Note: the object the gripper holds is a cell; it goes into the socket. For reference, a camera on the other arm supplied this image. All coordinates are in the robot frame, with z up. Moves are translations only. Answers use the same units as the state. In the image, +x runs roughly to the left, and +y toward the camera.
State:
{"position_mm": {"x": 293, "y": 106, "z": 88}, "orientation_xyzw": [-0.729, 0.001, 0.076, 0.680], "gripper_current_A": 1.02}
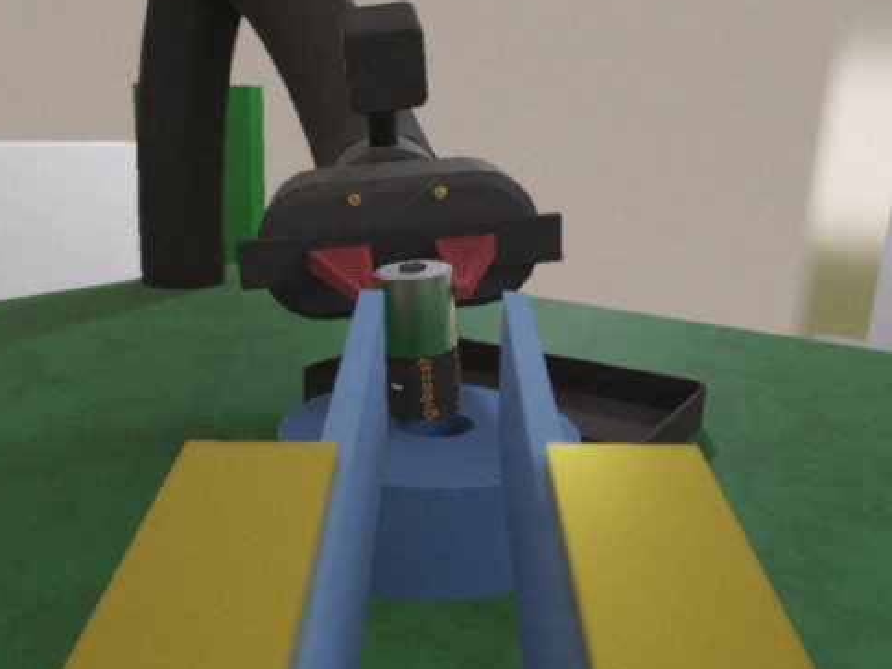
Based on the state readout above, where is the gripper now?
{"x": 293, "y": 106, "z": 88}
